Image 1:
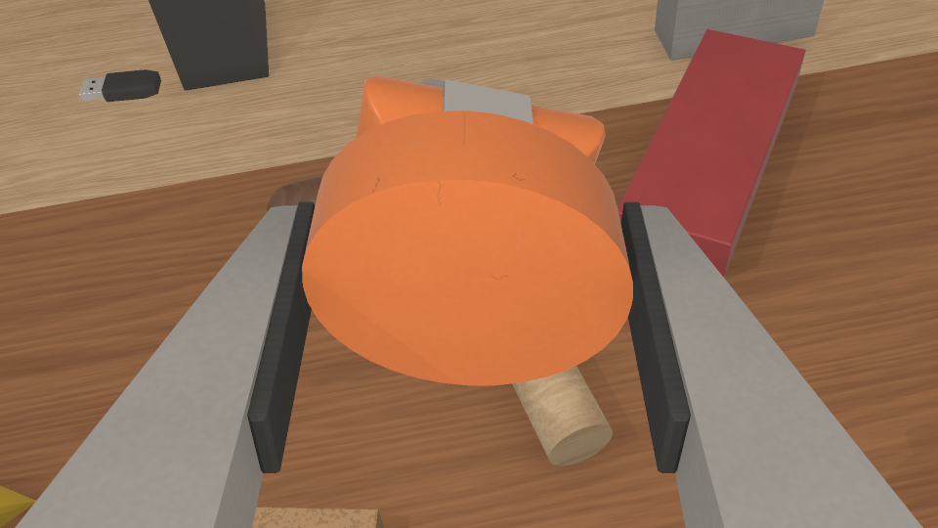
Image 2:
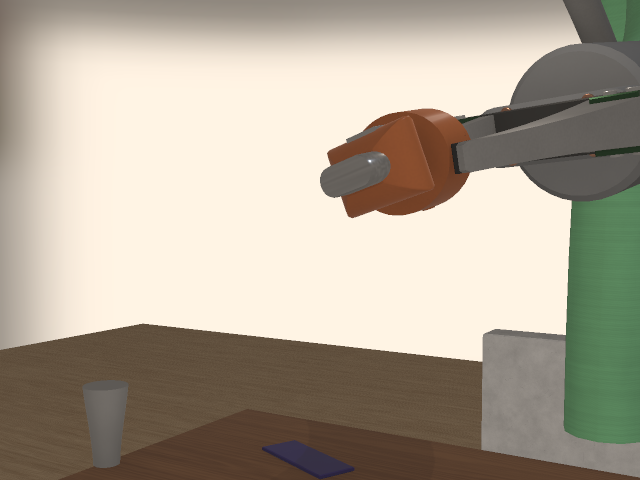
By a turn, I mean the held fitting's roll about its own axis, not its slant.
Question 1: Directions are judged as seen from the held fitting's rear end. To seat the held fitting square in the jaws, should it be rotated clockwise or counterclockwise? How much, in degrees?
counterclockwise, 12.2°
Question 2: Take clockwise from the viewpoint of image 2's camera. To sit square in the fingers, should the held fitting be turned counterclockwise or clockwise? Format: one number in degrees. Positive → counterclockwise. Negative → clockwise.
-12.2
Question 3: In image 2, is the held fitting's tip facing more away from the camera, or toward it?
toward
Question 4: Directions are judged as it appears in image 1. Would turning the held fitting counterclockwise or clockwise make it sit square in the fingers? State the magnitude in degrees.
counterclockwise, 12.2°
